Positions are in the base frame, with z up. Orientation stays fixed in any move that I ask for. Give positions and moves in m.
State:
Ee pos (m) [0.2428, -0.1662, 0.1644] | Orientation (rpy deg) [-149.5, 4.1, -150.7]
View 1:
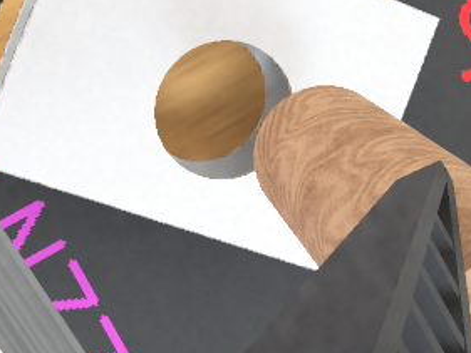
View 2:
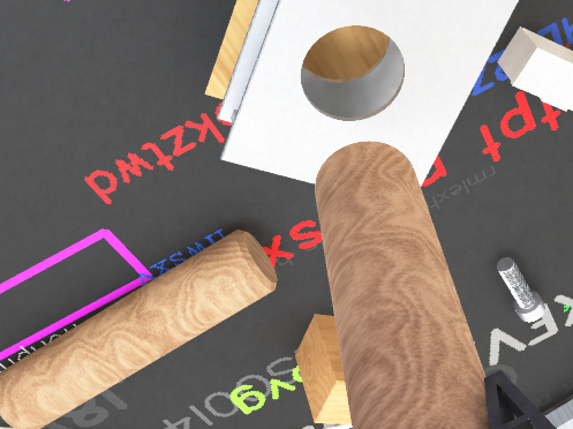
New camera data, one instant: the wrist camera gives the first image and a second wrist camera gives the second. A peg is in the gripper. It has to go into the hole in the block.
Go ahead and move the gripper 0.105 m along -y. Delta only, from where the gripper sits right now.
[0.0000, -0.1050, 0.0000]
